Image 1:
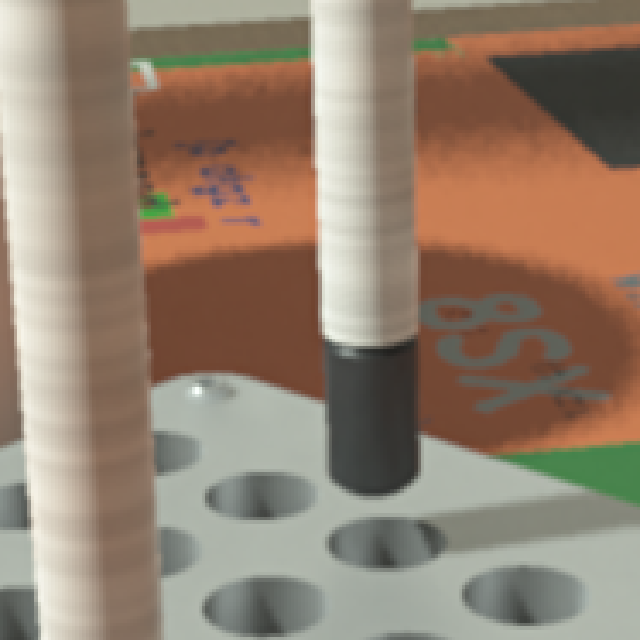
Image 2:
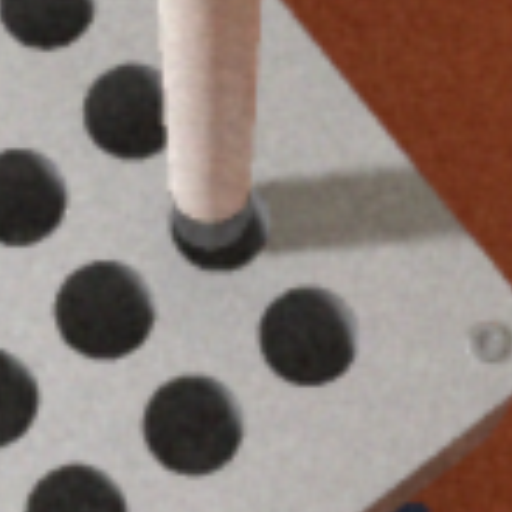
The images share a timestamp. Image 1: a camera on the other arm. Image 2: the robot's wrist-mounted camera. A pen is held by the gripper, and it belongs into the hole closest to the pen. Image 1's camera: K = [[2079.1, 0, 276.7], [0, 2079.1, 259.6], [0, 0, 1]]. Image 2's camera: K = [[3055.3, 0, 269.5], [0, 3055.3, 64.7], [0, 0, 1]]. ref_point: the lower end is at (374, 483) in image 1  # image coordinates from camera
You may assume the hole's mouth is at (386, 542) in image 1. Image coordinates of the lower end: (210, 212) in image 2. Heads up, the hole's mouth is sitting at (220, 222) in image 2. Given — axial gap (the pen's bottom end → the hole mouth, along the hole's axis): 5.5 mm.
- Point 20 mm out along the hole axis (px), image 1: (382, 316)
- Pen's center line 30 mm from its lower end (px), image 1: (365, 130)
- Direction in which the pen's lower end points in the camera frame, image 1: [0.04, 0.95, 0.32]
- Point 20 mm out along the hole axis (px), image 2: (221, 180)
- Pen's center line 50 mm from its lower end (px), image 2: (210, 87)
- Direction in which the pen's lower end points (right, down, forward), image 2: [-0.02, 0.25, 0.97]
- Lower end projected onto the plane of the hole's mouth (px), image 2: (210, 223)
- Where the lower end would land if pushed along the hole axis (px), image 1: (375, 543)
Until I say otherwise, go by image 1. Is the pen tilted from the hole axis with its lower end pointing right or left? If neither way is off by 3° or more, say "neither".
neither
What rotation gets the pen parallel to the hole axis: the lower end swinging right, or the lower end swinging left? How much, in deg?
Left, 0.2°
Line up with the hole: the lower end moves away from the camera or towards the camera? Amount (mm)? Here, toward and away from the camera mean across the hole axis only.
Away, 0.2 mm
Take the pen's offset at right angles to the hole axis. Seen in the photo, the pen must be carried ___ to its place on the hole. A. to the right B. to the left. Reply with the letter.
A
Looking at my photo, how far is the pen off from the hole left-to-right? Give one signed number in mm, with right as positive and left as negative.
-0.9 mm
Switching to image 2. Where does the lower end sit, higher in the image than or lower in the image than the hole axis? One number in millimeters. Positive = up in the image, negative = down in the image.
0.0
